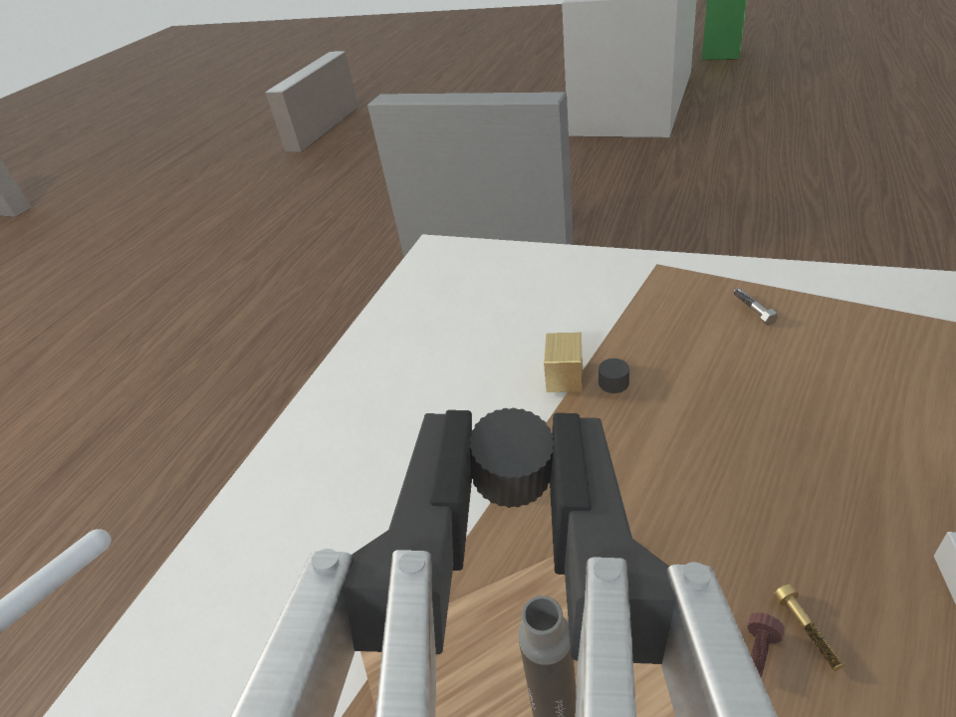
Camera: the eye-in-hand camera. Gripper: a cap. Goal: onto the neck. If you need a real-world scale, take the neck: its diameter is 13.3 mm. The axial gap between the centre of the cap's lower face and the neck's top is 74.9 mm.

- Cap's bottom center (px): [511, 472]
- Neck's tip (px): [541, 614]
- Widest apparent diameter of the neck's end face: 41 px
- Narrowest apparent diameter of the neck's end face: 39 px
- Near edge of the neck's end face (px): [544, 634]
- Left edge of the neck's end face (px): [521, 617]
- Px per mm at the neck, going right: 3.1
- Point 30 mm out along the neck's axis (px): [534, 562]
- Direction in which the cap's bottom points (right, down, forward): [0.01, 0.67, 0.74]
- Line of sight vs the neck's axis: 28°
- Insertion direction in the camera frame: [0.12, 0.76, 0.64]
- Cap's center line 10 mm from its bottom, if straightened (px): [506, 444]
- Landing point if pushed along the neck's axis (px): [534, 623]
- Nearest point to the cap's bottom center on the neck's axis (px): [521, 461]
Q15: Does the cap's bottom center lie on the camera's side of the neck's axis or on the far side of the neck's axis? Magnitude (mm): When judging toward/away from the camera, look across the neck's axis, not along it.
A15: 2.7 mm to the camera's side
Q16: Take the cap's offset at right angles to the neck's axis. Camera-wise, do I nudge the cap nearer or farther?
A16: farther
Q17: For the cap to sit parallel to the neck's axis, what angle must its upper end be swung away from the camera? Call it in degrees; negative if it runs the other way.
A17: 8
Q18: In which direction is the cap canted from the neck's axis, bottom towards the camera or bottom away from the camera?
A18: Away
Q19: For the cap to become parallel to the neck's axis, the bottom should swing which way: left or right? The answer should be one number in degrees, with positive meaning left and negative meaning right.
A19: -6
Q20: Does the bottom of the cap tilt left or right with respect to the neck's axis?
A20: Left
